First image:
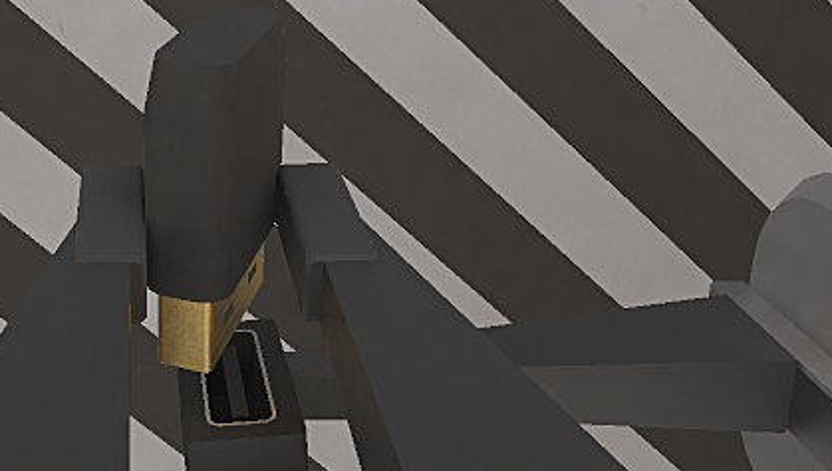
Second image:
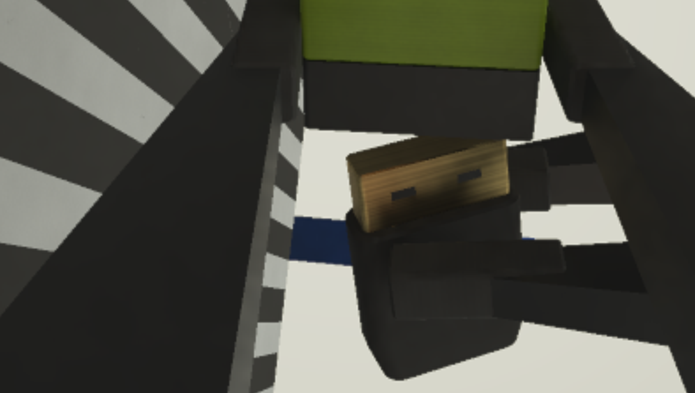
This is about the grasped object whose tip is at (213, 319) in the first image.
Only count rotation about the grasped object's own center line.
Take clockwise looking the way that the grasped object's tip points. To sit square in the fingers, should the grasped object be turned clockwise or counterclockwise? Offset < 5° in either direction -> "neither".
counterclockwise

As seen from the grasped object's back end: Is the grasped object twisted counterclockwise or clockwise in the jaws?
clockwise

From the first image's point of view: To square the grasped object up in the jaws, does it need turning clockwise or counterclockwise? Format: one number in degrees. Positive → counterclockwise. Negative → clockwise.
22

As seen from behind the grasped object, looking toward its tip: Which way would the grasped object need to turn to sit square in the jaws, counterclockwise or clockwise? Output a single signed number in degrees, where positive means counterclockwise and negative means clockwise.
22
